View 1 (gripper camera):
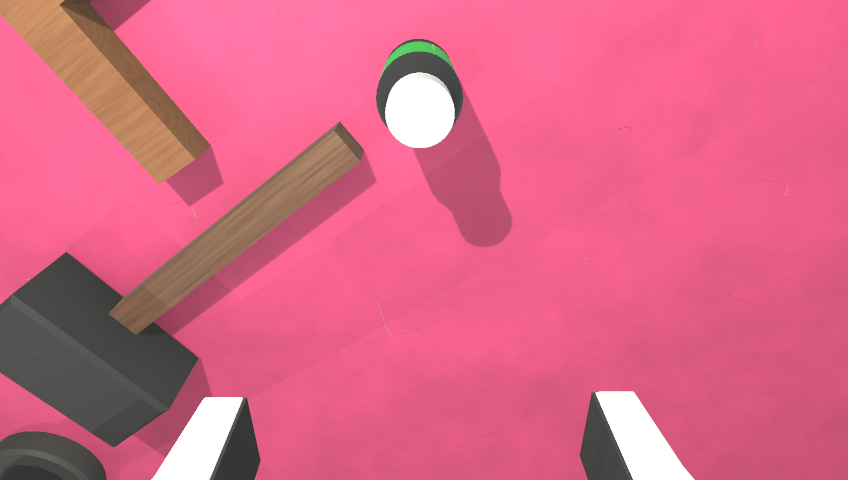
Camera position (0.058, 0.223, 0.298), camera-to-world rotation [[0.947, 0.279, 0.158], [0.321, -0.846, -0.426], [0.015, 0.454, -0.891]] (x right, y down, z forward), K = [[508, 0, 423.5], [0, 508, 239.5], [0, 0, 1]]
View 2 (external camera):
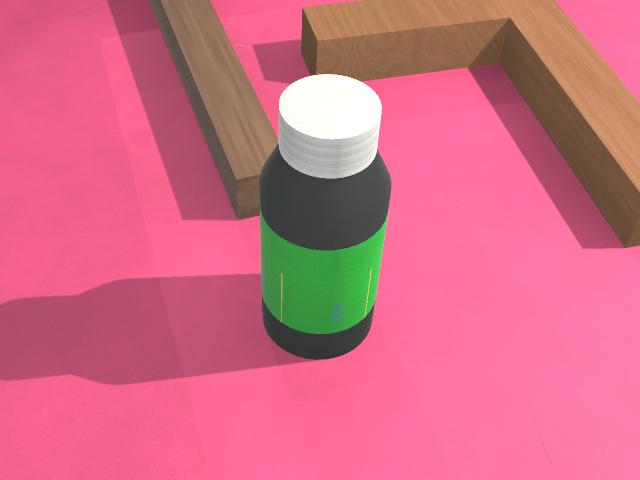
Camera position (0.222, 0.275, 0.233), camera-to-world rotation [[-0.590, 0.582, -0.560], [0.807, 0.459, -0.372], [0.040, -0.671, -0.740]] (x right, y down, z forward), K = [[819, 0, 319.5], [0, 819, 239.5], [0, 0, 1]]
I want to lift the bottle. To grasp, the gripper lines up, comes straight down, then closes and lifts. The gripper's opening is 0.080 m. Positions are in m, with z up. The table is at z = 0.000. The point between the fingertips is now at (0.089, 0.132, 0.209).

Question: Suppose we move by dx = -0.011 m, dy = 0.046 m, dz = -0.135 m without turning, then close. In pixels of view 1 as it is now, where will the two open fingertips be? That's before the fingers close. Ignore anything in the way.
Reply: (335, 106) and (519, 105)

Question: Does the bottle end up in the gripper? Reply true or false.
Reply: true

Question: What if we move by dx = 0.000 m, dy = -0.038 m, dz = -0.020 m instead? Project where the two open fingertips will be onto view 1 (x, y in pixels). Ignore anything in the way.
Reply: (250, 462) and (510, 458)

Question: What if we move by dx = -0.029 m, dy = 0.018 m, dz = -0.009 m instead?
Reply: (155, 321) and (499, 316)
